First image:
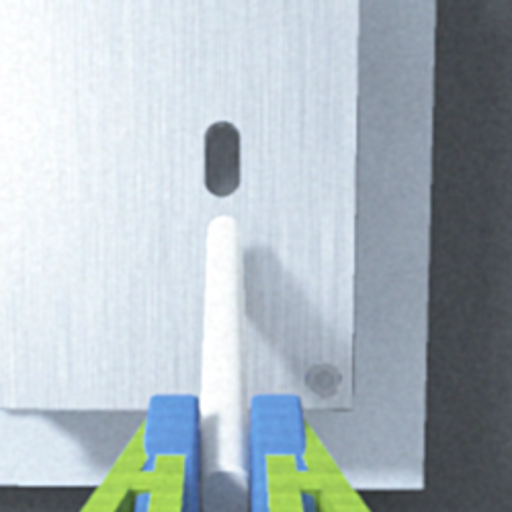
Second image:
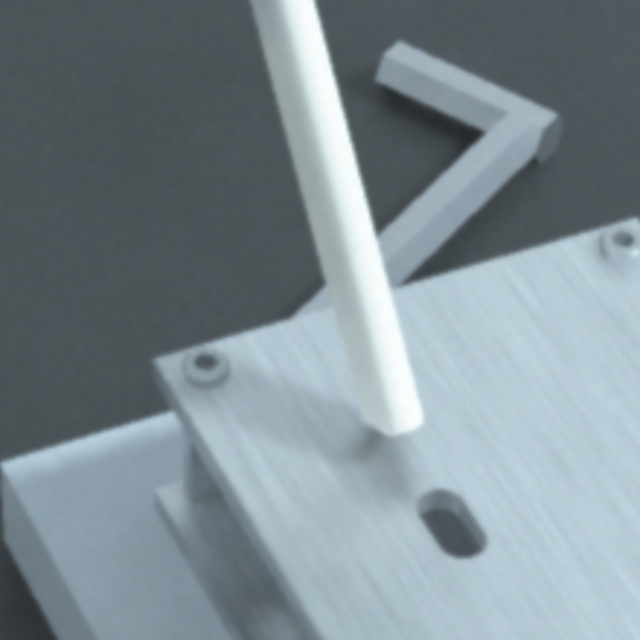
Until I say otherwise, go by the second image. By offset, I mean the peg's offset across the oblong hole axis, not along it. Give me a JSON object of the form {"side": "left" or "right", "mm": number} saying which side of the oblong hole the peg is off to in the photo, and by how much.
{"side": "left", "mm": 8.5}
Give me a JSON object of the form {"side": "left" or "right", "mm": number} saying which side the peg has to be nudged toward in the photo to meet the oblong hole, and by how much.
{"side": "right", "mm": 8.5}
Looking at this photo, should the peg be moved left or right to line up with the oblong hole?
It should be moved right.
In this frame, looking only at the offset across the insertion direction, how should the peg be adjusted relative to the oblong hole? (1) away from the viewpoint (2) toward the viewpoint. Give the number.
2
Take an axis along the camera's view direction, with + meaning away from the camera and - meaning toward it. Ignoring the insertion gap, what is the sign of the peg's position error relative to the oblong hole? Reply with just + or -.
+
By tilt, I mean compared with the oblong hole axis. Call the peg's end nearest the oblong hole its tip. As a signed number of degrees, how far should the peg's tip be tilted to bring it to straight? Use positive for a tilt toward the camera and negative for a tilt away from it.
-26°
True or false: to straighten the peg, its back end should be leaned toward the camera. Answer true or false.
true
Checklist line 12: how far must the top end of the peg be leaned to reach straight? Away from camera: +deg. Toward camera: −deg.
-26°
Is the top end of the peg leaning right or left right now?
Left
